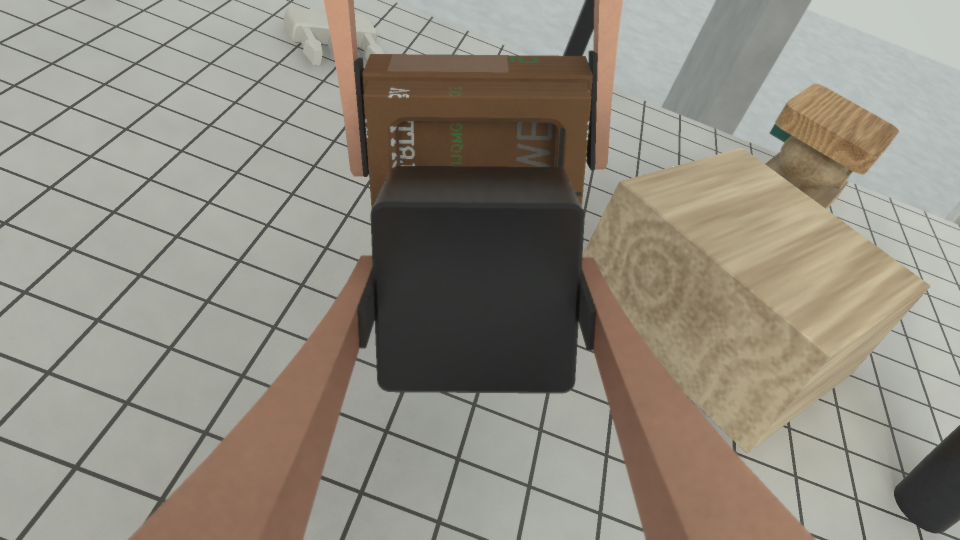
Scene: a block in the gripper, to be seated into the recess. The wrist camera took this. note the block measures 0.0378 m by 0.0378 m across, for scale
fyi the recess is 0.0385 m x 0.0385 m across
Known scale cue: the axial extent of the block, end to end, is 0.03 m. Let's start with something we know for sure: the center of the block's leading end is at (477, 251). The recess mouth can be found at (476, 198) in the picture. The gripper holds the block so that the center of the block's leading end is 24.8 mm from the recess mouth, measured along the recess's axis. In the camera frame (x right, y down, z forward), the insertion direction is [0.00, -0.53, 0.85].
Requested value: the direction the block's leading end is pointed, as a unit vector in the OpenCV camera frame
[0.00, -0.35, 0.94]
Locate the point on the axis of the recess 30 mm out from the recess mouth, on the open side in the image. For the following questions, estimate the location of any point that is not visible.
(475, 262)
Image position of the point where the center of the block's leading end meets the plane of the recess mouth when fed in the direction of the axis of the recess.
(477, 199)
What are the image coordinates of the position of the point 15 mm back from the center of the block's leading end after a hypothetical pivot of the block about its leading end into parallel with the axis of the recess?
(476, 288)
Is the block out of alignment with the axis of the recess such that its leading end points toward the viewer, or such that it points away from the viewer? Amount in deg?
away, 12°
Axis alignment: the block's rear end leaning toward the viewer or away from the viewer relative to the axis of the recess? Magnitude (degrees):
toward, 12°
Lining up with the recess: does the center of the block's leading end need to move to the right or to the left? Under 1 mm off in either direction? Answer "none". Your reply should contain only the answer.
none
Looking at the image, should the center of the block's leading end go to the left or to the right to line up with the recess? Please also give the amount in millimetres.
0 mm
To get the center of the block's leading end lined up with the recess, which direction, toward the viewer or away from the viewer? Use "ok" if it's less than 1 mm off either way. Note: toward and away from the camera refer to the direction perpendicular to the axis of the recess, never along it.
ok
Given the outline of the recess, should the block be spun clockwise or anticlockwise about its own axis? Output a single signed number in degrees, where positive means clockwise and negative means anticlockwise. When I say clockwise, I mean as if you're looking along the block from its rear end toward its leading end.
0
